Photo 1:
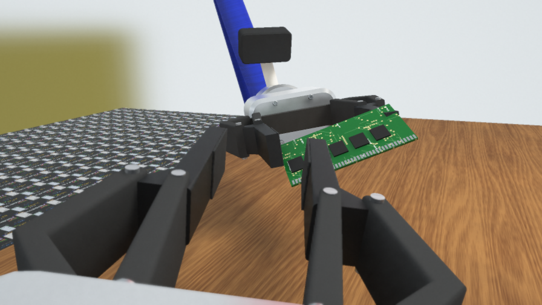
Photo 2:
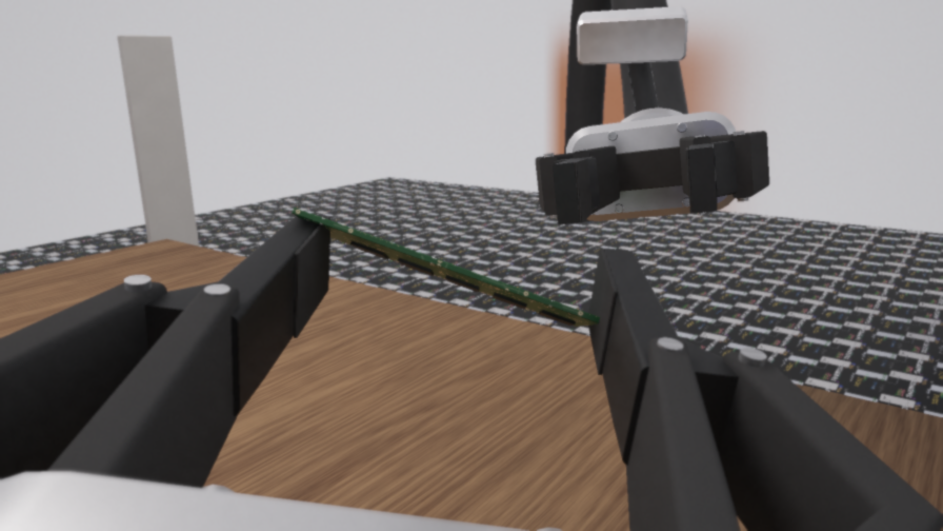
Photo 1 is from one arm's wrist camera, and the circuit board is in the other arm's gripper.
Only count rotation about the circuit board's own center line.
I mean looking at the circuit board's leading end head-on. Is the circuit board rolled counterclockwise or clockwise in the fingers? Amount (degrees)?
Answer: 13 degrees counterclockwise

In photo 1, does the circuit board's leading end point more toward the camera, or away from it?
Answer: Toward

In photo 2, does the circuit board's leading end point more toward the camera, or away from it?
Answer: Away
